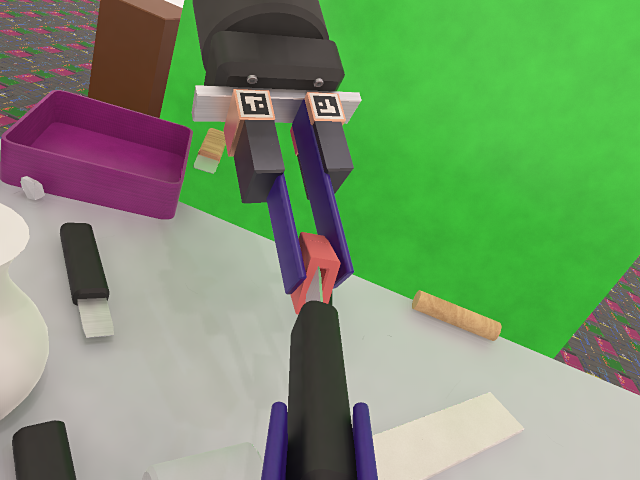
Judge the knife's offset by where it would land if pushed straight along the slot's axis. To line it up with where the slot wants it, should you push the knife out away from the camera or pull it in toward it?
Push out
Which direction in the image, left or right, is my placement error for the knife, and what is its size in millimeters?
Left, 0.8 mm
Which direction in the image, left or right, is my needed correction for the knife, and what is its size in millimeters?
Right, 0.8 mm
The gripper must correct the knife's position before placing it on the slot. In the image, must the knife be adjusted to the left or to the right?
To the right
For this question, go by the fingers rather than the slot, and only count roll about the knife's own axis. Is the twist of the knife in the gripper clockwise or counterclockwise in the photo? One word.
clockwise
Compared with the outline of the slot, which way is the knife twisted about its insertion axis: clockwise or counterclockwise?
It's twisted clockwise.
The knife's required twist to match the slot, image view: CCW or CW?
CCW
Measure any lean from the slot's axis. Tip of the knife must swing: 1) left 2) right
1
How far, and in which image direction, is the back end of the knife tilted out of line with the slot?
9° to the left
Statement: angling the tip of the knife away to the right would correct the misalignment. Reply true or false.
false
